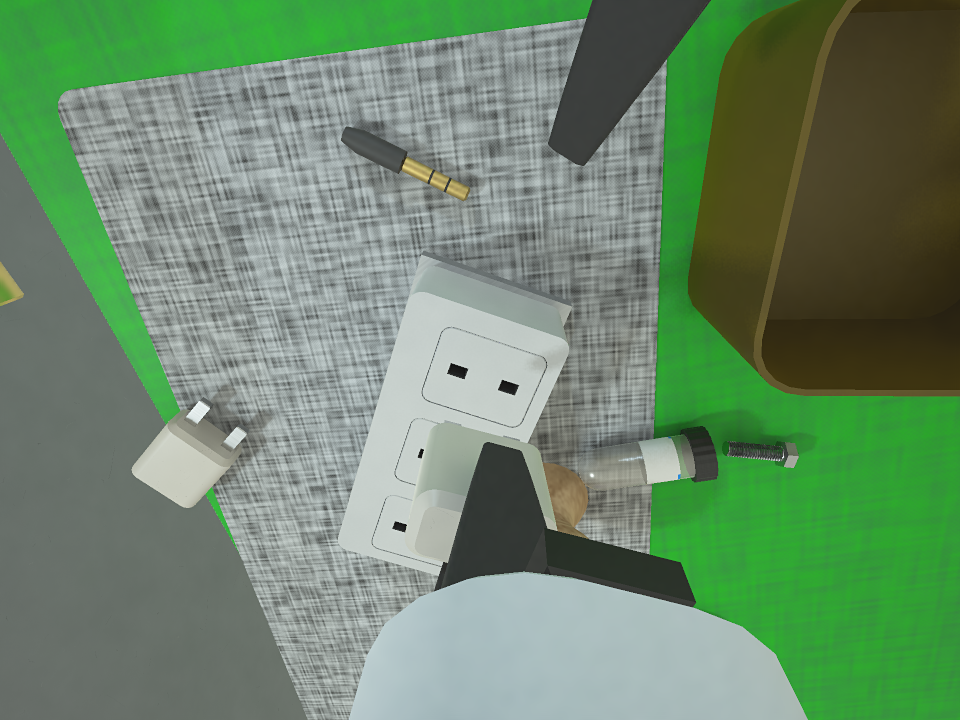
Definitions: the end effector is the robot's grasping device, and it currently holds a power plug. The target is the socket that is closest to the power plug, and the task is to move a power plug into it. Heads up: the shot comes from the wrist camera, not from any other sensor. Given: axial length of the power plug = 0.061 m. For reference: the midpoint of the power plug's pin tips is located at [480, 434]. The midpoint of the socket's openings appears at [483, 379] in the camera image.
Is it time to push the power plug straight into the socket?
No. Tilt the power plug's tail end 7° away from the viewer, pivoting on its tip. Turn it 3° clockwise, as seen from its tail end. Shift the power plug 0.8 mm to the left and 6.7 mm toward the viewer. Then guide it straight in.

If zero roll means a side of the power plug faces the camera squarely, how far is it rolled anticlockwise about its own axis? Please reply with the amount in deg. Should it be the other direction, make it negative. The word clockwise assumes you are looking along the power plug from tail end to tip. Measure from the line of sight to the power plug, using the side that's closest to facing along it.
-16

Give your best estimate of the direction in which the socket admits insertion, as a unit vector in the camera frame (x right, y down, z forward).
[0.04, -0.43, 0.90]

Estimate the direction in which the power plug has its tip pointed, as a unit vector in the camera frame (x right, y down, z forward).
[0.00, -0.31, 0.95]

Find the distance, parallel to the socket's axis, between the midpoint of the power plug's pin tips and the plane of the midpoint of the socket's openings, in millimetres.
29.8 mm

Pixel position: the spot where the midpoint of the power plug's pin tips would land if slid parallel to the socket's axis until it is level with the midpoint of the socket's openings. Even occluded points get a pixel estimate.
[484, 394]

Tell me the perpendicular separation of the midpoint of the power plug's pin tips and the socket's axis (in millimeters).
6.8
